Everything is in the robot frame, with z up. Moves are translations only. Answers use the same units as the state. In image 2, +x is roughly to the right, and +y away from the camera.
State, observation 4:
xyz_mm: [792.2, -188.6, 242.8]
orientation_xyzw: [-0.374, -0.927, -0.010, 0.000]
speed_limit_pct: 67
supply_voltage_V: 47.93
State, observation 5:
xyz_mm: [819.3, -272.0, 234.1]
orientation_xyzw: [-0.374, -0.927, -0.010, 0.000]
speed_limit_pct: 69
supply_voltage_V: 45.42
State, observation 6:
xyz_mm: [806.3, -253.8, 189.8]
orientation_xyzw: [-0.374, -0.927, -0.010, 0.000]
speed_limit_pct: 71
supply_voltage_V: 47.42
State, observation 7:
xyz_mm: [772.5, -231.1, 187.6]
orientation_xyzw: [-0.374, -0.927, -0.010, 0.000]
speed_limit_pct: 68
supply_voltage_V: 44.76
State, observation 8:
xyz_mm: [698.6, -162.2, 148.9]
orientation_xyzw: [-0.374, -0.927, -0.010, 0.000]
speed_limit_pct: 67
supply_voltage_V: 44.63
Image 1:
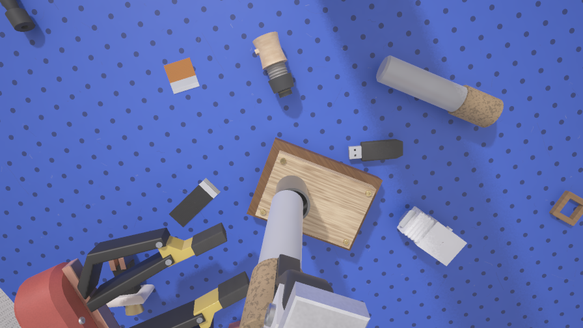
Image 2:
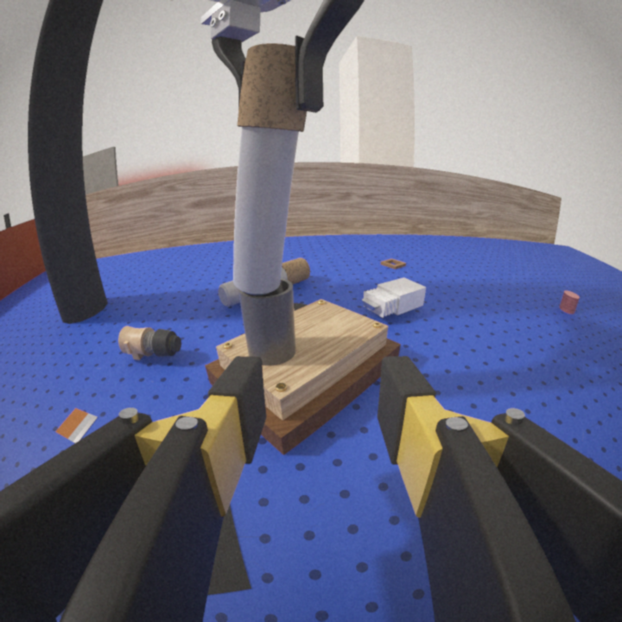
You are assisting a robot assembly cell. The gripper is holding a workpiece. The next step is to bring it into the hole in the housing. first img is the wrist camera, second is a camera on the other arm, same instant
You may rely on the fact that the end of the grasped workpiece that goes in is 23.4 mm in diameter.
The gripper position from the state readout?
[698.6, -162.2, 148.9]
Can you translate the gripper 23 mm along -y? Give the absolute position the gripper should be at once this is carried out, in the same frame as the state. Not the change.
[698.6, -185.2, 148.9]
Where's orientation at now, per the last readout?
[-0.374, -0.927, -0.010, 0.000]
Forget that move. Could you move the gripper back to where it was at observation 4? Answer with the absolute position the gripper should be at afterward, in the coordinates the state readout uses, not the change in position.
[792.2, -188.6, 242.8]
